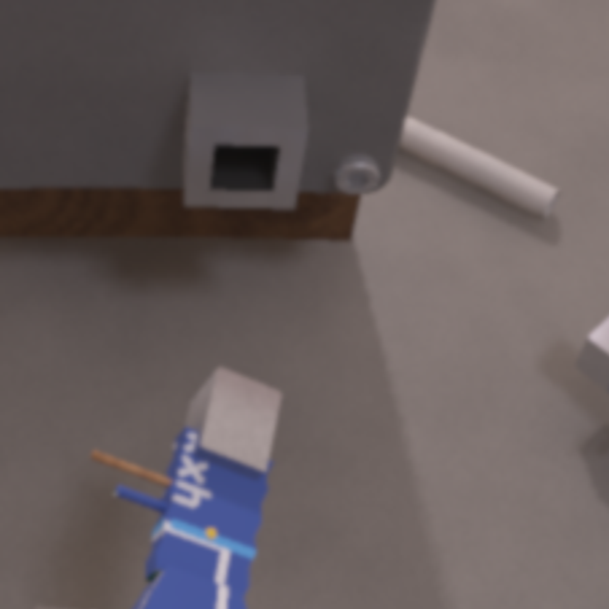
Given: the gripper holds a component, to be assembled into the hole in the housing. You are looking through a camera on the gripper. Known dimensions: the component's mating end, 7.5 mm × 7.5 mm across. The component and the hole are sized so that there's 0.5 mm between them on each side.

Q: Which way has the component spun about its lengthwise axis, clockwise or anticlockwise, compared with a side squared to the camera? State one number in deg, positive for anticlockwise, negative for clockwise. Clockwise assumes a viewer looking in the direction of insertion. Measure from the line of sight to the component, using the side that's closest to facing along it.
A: -17.4
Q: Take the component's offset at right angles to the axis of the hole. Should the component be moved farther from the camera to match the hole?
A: Yes
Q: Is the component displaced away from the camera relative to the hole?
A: No
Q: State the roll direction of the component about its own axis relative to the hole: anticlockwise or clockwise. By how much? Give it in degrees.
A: clockwise, 20.3 degrees
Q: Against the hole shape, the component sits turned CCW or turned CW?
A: CW
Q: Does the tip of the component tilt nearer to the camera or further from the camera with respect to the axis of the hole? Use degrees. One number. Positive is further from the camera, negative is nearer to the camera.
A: 0.2
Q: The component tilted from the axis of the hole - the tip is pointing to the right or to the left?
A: right
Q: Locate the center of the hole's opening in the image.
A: [244, 168]
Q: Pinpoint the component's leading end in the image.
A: [236, 395]
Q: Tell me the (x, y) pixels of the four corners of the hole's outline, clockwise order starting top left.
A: [214, 144], [280, 146], [273, 191], [209, 190]
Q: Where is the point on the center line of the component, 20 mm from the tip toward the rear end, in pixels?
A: [201, 554]
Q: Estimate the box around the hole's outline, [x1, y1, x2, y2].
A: [209, 144, 280, 191]
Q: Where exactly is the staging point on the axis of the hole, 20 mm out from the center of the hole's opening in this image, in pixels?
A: [249, 282]
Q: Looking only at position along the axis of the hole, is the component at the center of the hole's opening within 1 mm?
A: no
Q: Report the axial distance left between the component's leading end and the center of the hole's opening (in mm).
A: 43.4 mm
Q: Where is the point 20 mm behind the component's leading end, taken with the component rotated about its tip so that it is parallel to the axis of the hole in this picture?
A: [244, 556]
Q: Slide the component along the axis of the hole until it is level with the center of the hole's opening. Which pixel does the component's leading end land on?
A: [225, 120]
